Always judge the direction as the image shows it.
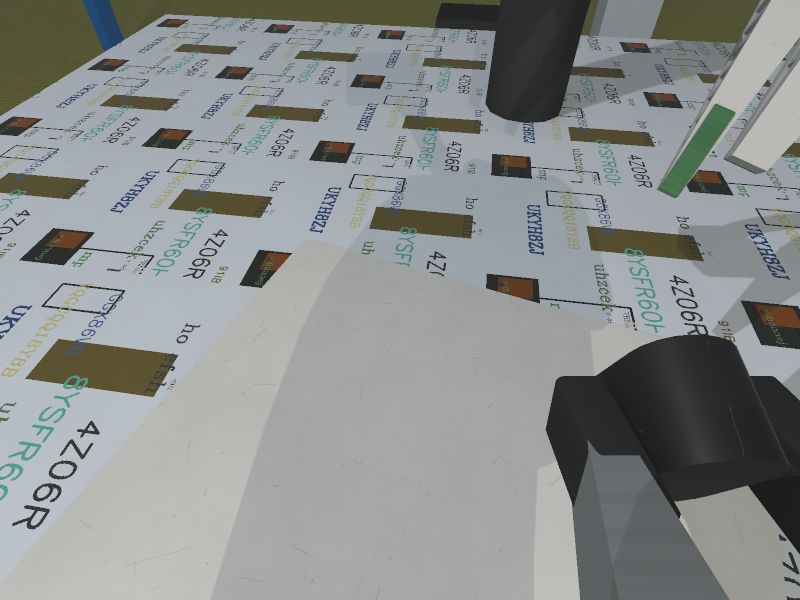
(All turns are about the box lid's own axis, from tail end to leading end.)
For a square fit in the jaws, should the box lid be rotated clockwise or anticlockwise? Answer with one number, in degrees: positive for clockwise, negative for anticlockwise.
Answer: -15

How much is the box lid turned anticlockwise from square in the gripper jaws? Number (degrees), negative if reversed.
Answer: -15
